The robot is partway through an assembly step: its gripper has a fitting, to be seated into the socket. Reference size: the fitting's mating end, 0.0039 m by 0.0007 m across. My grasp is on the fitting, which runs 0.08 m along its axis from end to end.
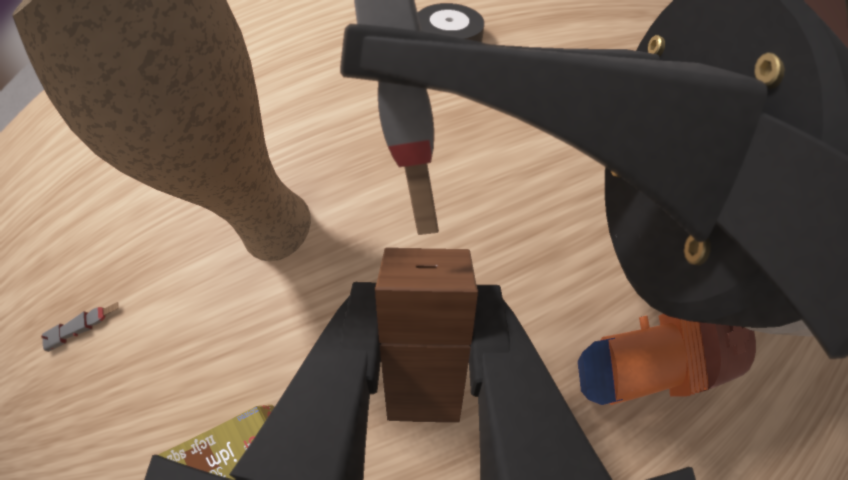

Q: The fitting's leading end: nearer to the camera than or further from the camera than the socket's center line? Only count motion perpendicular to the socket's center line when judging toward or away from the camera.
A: nearer
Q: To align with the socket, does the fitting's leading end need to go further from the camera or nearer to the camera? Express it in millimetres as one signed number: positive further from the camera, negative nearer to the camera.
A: 3.4
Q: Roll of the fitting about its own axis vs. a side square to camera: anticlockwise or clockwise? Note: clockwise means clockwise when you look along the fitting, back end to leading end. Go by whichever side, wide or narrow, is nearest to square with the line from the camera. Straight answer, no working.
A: clockwise
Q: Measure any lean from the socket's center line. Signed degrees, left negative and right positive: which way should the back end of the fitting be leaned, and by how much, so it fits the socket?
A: +10.4°
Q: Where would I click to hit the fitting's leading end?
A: [428, 233]
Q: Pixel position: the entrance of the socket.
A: [426, 266]
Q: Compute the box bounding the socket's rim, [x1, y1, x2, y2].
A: [416, 264, 437, 268]
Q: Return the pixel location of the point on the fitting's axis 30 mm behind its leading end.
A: [396, 59]
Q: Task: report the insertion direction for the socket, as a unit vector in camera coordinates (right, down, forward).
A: [-0.01, 0.88, 0.47]
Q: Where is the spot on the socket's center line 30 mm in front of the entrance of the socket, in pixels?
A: [430, 111]
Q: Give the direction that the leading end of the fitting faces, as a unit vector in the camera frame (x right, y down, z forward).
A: [0.17, 0.88, 0.45]
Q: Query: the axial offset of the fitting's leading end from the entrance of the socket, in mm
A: 9.1 mm
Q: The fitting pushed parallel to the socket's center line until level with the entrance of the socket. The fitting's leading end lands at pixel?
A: [427, 276]
